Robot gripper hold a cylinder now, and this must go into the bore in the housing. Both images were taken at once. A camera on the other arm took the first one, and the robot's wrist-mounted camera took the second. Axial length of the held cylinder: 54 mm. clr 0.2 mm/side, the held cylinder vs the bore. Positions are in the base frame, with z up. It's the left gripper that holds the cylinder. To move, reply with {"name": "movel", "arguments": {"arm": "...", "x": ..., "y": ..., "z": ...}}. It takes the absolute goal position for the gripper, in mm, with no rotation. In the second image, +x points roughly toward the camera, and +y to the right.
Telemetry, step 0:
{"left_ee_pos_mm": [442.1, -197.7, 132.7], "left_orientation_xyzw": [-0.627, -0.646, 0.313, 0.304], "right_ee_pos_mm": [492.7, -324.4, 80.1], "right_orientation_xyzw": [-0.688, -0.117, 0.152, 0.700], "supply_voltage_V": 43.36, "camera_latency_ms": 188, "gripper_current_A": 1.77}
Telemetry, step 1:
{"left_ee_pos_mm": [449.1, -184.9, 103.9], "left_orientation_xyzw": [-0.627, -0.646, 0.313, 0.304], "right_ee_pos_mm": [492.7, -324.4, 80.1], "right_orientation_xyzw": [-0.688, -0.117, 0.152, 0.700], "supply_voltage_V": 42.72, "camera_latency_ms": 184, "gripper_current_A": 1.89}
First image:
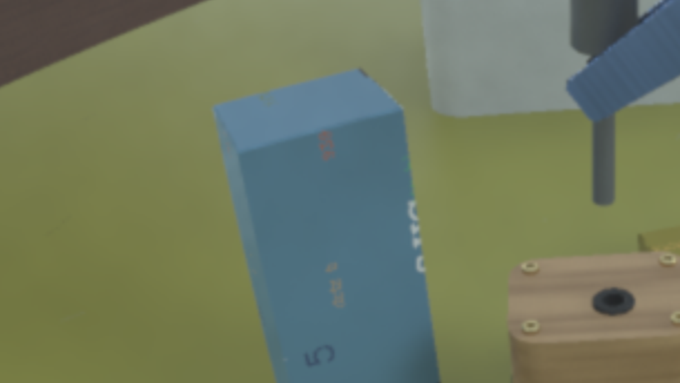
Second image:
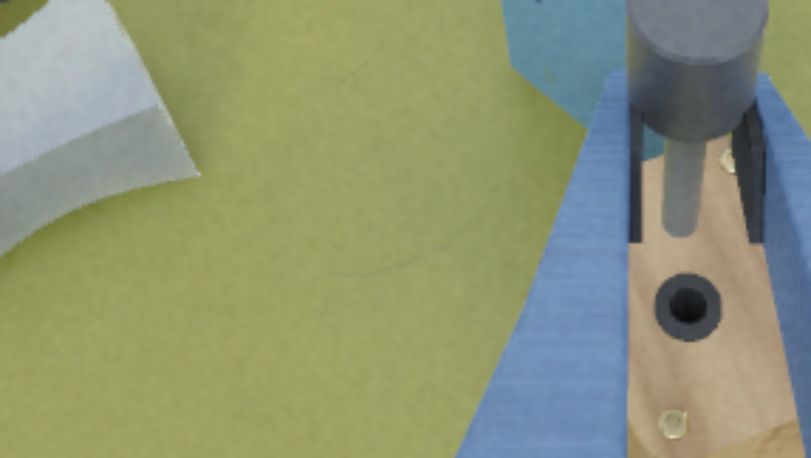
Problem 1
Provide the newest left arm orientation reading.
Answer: [-0.627, -0.646, 0.313, 0.304]
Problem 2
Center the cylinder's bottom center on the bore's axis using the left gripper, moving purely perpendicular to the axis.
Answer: {"name": "movel", "arguments": {"arm": "left", "x": 449.9, "y": -182.8, "z": 103.9}}
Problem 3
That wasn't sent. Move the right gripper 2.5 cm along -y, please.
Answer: {"name": "movel", "arguments": {"arm": "right", "x": 492.7, "y": -349.4, "z": 80.1}}
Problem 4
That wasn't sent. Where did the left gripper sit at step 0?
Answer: [442.1, -197.7, 132.7]
